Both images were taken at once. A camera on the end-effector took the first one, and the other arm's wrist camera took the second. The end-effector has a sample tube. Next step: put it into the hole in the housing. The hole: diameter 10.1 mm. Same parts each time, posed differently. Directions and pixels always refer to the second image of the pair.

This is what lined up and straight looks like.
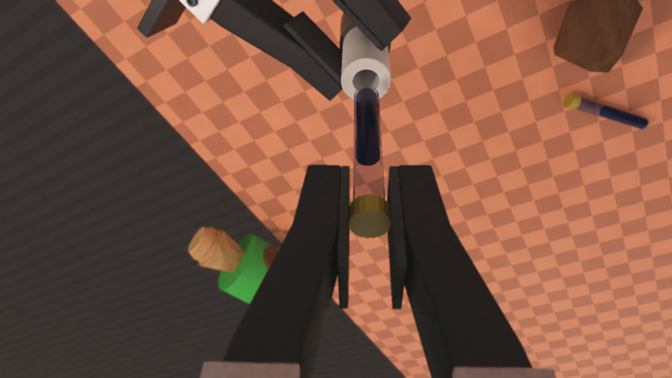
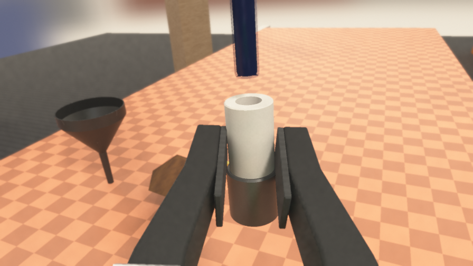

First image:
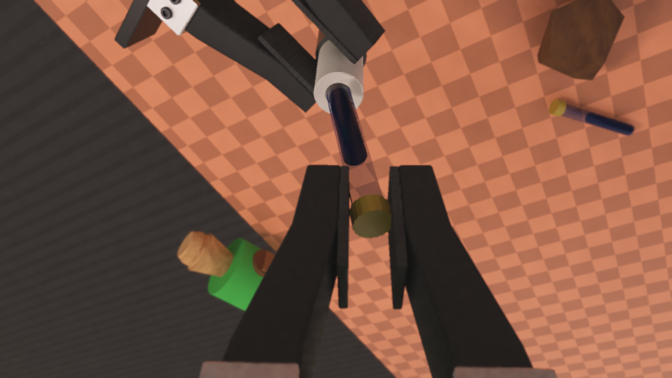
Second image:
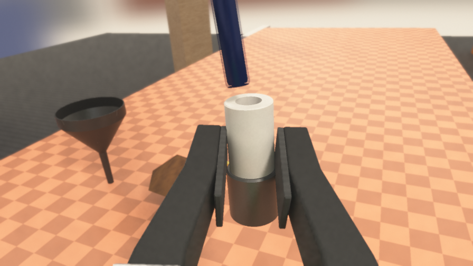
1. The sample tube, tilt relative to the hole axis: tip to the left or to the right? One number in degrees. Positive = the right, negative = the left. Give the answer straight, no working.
5.9

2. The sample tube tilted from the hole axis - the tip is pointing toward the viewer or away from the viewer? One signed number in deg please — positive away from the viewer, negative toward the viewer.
-8.3

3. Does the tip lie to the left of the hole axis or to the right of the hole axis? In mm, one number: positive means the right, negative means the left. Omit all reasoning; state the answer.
-3.4

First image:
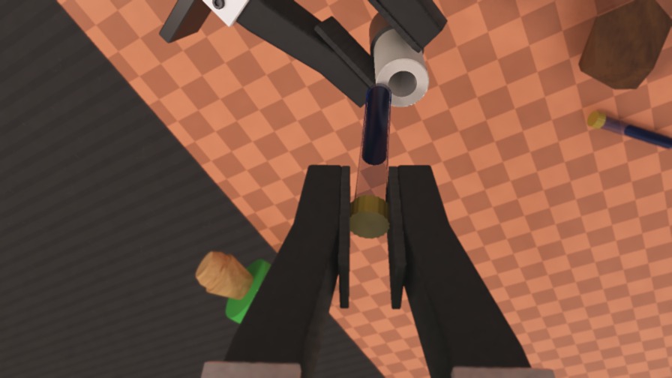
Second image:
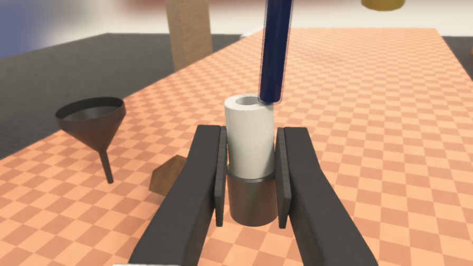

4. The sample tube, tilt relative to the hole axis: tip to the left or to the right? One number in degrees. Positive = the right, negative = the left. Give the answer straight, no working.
-7.0

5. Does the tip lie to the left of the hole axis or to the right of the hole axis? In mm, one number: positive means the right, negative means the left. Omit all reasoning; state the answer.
7.7

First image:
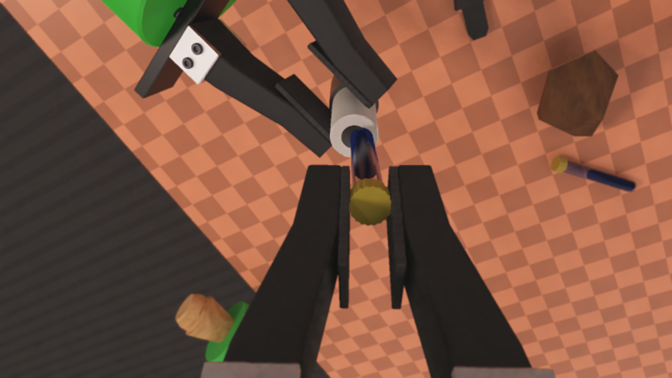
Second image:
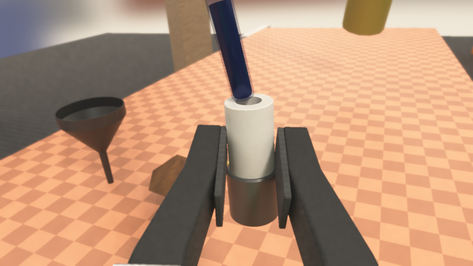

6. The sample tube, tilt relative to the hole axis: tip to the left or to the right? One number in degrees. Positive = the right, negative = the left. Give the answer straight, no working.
9.8

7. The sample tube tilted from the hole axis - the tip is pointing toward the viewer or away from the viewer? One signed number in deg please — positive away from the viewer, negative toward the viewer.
7.1

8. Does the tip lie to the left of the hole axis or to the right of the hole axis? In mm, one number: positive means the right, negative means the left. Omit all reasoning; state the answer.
-1.8

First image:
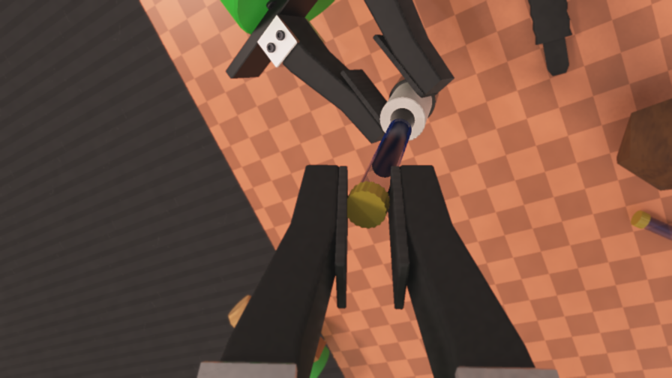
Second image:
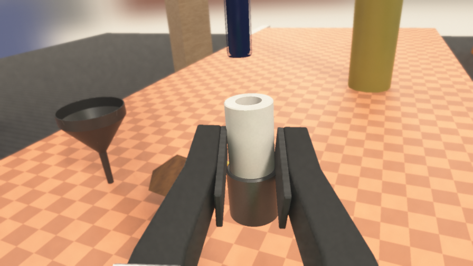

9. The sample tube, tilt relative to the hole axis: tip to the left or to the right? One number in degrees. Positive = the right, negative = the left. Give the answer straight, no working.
-0.8

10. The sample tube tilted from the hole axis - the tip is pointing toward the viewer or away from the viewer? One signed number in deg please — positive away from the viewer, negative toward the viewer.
-1.3

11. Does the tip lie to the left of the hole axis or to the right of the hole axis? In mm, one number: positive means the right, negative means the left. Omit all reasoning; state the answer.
-2.3
